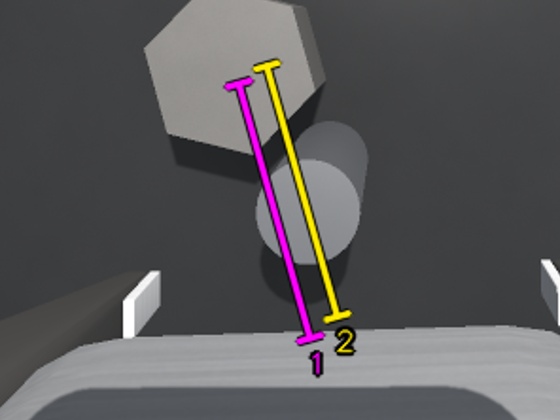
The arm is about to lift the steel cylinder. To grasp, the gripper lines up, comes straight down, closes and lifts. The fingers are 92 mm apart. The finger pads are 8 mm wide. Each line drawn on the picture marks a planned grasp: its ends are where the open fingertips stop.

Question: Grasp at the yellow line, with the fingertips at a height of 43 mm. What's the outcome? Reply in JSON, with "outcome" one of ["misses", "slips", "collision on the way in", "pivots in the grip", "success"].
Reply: {"outcome": "success"}
